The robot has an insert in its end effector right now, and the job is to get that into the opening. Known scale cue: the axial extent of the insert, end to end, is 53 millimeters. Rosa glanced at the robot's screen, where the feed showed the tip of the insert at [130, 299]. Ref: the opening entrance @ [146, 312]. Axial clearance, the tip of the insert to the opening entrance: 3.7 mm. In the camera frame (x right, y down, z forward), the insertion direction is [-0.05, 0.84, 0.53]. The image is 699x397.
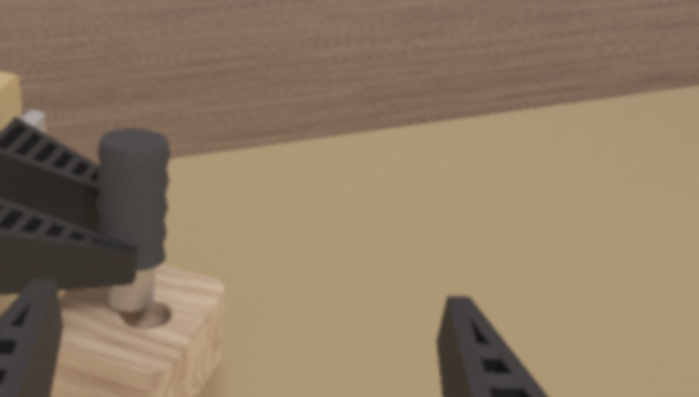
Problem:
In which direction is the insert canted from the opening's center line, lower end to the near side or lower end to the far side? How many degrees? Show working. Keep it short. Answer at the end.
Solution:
If it were straight, the insert would be seen about 54° from end-on
It's seen about 61° from end-on
Its top leans 61 - 54 = 7° to the far side, so its lower end points to the near side
Answer: 7° to the near side

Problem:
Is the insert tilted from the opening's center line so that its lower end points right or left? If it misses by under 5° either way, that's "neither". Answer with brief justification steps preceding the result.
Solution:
Lower end at [130, 299]
50 mm back along its center line: [134, 148]
If it were straight, that would be at [126, 156]
The difference has a component of 7.6 px right
At about 3.51 px/mm, that's 7.6 / 3.51 = 2.2 mm
Its top leans asin(2.2 / 50) = 3° that way, so its lower end points left
Answer: neither

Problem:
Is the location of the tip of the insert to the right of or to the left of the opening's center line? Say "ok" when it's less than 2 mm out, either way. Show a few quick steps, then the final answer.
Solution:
Lower end at [130, 299], opening at [146, 312]
Gap along the axis ≈ 3.7 mm
Pushed straight in, it lands at [130, 309]
Its miss has a component of 15.8 px left
Scale that way ≈ 3.21 px/mm
Offset = 15.8 / 3.21 = 4.9 mm
Answer: Left

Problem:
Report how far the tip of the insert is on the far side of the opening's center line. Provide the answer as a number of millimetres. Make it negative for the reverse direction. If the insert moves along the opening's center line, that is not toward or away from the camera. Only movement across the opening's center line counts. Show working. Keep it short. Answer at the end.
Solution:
Lower end at [130, 299], opening at [146, 312]
Gap along the axis ≈ 3.7 mm
Pushed straight in, it lands at [130, 309]
Its miss has a component of 3.9 px to the far side
Scale that way ≈ 1.89 px/mm
Offset = 3.9 / 1.89 = 2.1 mm
Answer: 2.1
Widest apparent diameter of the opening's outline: 50 px
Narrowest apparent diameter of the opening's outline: 29 px
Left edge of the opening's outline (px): [121, 313]
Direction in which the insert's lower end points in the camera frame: [-0.08, 0.90, 0.43]
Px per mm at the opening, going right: 3.2
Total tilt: 7°
